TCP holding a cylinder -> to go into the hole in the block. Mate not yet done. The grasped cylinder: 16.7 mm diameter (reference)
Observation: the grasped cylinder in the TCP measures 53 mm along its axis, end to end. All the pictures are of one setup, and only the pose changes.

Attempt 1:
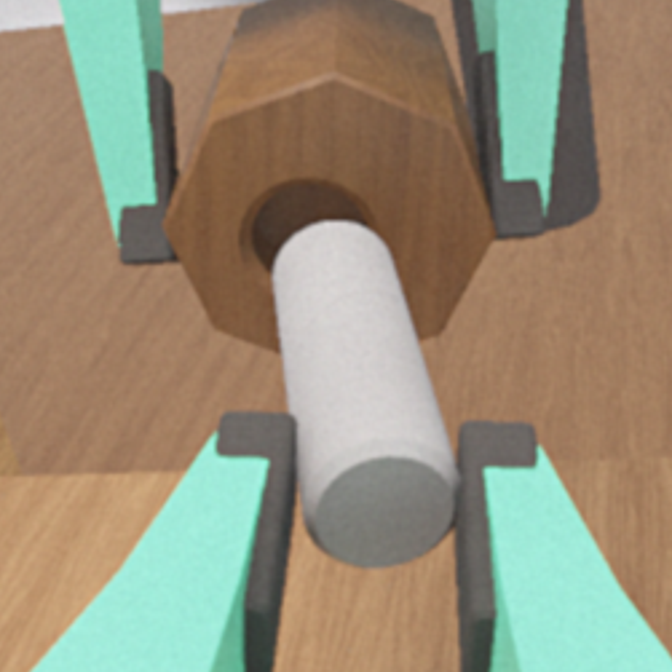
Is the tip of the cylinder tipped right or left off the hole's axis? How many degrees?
left, 7°

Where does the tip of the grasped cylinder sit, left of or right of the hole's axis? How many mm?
right, 3.6 mm

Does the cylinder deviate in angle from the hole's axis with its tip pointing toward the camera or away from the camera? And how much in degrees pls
away, 1°

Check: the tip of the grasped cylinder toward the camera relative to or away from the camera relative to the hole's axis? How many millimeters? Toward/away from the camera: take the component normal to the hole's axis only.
toward, 0.5 mm
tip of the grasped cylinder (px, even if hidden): (332, 271)
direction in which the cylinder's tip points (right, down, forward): [-0.17, -0.44, 0.88]
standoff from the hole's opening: 9.6 mm

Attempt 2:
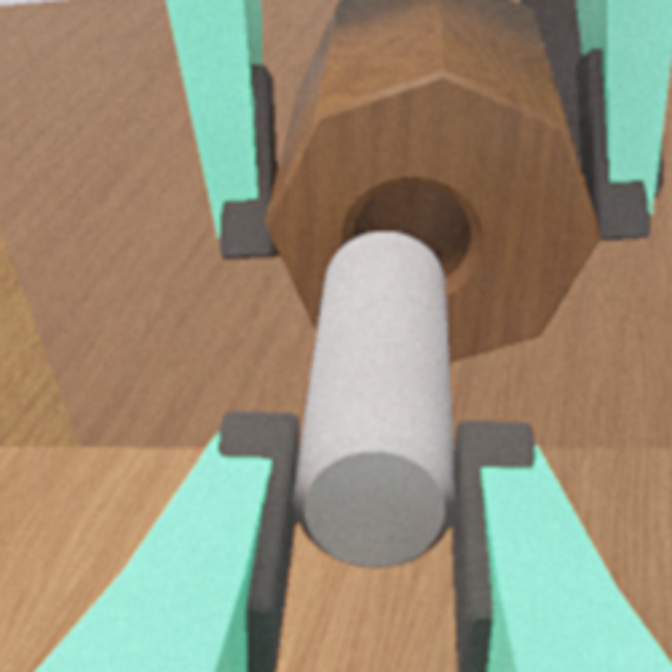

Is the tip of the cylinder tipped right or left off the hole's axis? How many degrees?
0°

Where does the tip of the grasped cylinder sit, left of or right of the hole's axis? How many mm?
left, 3.7 mm

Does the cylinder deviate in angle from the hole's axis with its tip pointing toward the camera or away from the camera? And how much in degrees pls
away, 4°

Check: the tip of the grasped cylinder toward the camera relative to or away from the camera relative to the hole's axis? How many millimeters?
away, 3.0 mm
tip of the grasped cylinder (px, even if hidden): (385, 283)
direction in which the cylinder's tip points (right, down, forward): [-0.01, -0.40, 0.92]
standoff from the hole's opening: 7.1 mm

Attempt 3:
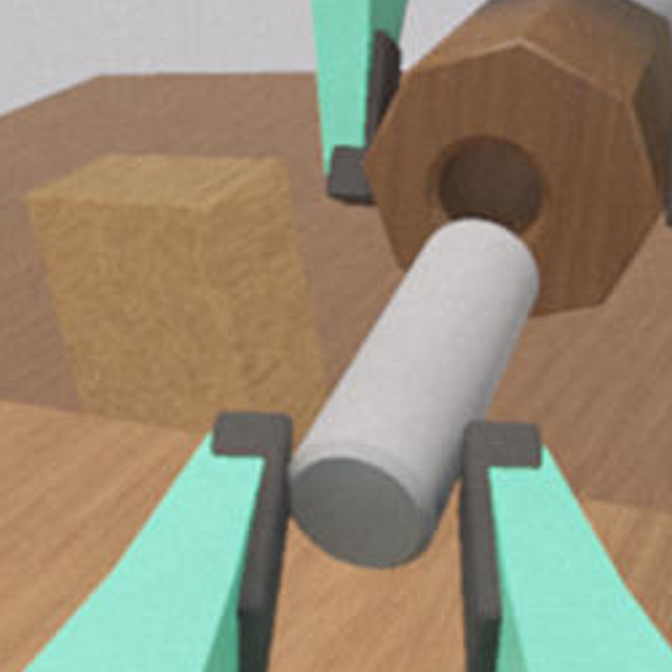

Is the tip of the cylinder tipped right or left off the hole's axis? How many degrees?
0°

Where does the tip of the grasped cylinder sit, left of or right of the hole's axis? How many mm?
right, 5.5 mm

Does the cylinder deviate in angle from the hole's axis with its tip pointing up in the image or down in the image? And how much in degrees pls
up, 4°

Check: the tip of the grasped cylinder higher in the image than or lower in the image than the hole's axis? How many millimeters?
lower, 0.4 mm
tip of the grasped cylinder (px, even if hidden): (480, 271)
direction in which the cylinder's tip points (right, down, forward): [0.28, -0.44, 0.85]
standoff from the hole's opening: 26.8 mm

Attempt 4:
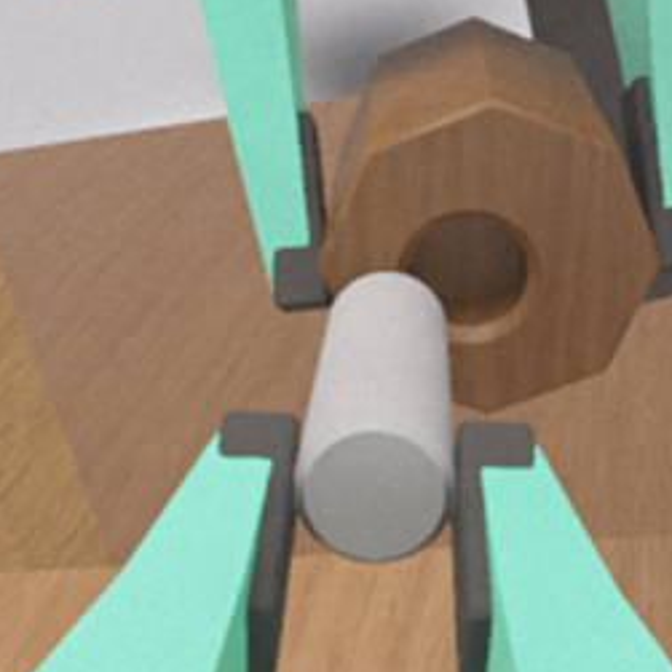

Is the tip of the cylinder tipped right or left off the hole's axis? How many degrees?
0°

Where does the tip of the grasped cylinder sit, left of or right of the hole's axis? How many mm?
left, 11.8 mm

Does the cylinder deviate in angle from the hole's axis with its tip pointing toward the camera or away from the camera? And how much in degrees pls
away, 7°

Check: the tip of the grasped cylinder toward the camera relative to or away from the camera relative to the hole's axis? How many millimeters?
away, 6.4 mm
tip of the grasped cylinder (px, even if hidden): (387, 326)
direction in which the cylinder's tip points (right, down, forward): [0.00, -0.25, 0.97]
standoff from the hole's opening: 1.9 mm
